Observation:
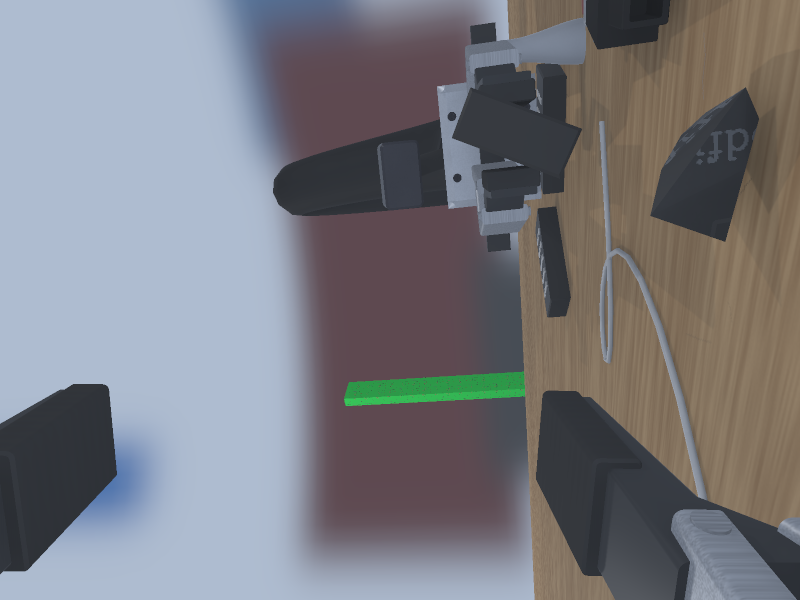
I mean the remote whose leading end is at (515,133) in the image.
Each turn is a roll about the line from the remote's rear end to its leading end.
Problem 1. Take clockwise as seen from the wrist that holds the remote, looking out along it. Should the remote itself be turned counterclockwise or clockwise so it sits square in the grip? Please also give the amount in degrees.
27° clockwise
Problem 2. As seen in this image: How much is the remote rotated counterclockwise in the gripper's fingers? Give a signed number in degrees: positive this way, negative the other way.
-27
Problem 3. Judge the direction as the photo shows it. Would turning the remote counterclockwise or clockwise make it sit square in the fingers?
Counterclockwise
